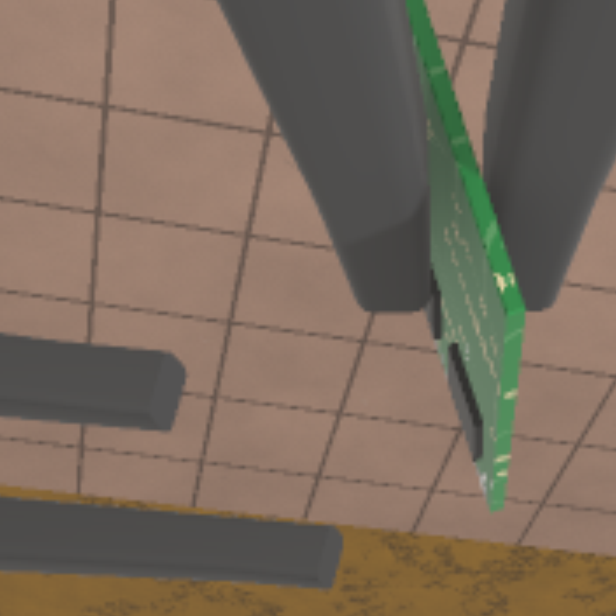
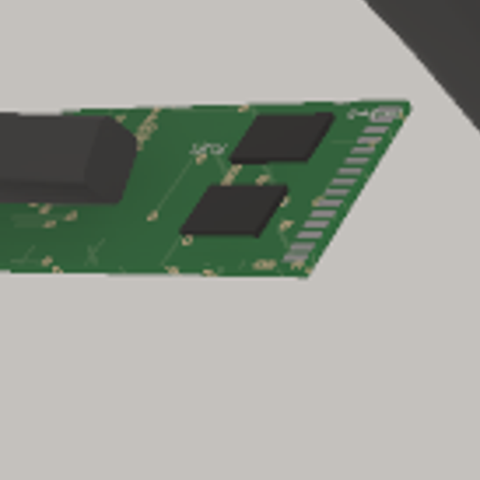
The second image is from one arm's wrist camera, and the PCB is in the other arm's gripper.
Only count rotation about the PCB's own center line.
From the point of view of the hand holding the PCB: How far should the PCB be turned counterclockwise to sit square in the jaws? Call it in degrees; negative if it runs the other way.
-18
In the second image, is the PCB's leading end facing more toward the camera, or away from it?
toward
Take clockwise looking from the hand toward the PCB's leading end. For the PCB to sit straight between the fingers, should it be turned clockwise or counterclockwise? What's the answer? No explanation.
clockwise
